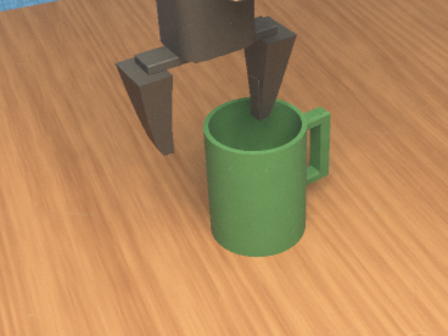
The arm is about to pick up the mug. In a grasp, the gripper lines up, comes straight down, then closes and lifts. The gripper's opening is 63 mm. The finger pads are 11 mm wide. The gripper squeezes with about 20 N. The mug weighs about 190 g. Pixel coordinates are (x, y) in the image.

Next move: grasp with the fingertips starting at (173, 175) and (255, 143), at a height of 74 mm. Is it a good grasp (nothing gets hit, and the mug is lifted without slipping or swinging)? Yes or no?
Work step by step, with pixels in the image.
Way in: clear.
The fingers overlap it by 15 mm from their tips.
Width at the pads: 4 mm
Once gripped, the pads press on it about 5° from head-on.
Weight: about 190 g
Center of mass: (264, 179), 40 mm horizontally from the middle of where it's gripped
The pads can hold that.
Answer: Yes
